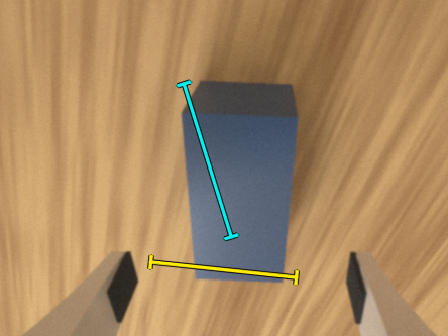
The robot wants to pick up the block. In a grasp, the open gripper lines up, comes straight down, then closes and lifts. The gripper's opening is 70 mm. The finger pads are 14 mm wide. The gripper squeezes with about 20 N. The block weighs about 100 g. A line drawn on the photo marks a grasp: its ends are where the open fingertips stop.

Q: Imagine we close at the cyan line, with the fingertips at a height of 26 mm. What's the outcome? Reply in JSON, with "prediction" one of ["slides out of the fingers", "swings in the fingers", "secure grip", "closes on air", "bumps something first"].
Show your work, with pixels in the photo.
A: Open fingertips: (183, 83) and (231, 236)
Way in: a finger hits the block at (214, 256).
Answer: {"prediction": "bumps something first"}
